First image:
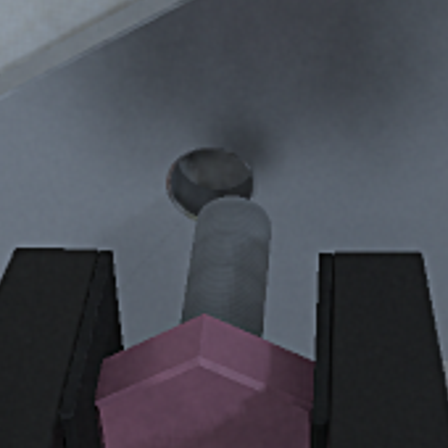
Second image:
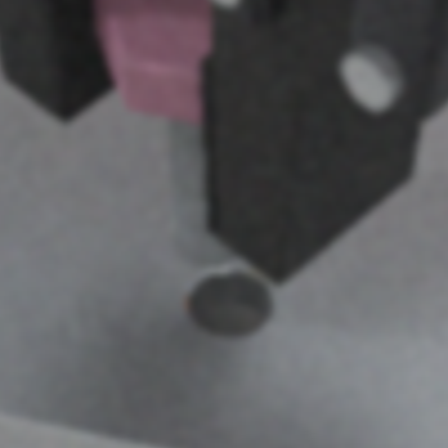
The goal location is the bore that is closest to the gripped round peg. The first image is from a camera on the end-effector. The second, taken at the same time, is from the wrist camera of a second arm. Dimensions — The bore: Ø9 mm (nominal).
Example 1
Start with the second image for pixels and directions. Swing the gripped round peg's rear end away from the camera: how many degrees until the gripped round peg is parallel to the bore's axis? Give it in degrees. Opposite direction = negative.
-2

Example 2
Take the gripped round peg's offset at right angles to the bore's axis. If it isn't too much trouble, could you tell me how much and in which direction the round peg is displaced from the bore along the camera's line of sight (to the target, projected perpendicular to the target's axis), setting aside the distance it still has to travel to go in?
2.3 mm away from the camera

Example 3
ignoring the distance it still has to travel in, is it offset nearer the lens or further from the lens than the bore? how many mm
further from the lens, 2.3 mm
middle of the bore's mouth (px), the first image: [211, 186]
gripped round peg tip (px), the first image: [233, 227]
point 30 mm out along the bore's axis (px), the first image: [183, 364]
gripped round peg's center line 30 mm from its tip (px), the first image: [209, 430]
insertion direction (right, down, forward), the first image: [0.01, -0.52, 0.86]
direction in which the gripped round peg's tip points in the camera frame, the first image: [0.01, -0.55, 0.84]
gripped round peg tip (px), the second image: [209, 240]
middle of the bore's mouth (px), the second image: [230, 301]
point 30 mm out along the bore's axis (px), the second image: [224, 105]
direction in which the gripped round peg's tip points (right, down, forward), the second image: [-0.08, 0.57, 0.82]
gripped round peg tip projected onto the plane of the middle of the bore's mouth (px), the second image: [211, 284]
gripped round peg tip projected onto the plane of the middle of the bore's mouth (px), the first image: [238, 188]

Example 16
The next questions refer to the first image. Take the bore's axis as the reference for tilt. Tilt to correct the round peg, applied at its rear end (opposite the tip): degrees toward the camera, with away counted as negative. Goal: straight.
2°

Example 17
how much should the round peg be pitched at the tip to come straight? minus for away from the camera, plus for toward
-2°
